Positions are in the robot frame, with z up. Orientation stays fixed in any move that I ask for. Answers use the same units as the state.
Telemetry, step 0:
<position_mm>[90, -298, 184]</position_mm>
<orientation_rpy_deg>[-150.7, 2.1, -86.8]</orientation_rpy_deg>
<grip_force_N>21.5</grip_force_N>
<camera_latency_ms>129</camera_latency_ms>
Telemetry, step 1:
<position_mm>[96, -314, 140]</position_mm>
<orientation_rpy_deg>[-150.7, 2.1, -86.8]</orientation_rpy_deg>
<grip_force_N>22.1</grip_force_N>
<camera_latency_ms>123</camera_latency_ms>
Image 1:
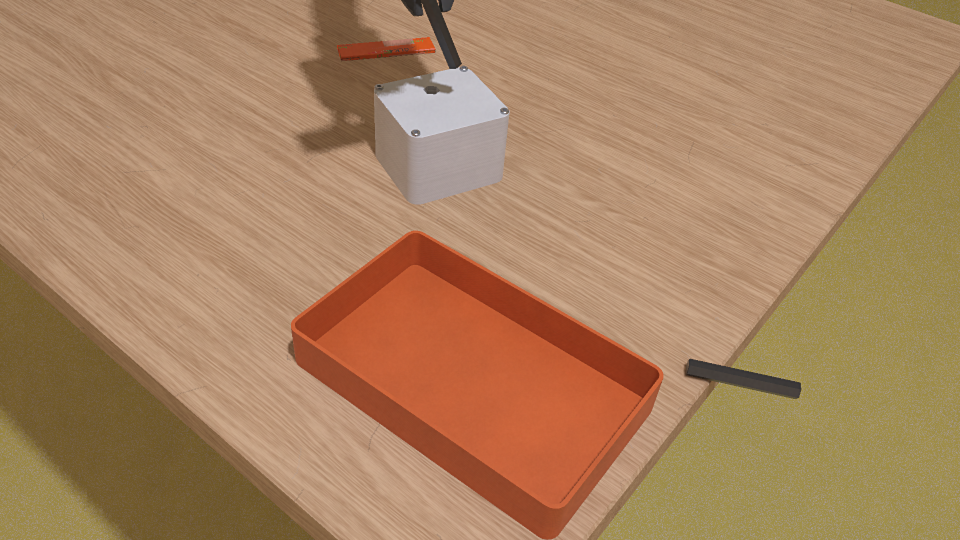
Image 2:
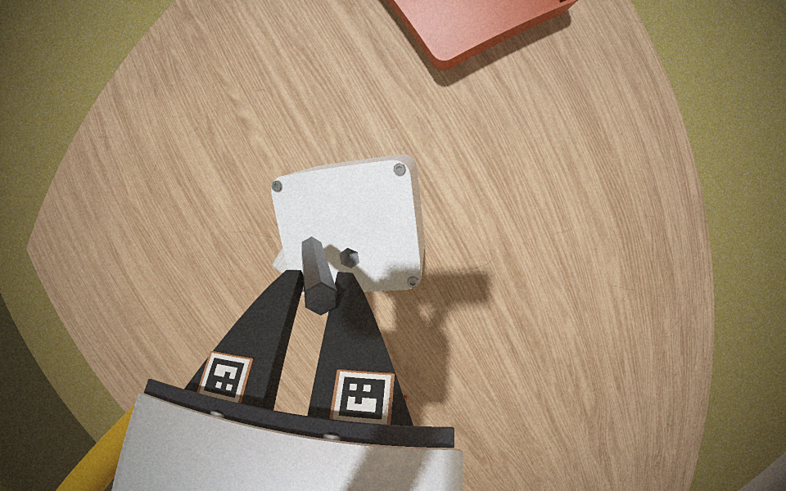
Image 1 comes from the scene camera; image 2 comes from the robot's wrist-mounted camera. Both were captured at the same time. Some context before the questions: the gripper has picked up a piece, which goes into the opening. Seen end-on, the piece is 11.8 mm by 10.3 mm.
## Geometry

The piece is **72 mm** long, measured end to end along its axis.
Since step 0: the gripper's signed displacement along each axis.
[6, -16, -44]
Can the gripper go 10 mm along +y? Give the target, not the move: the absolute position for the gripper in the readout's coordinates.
[96, -304, 140]
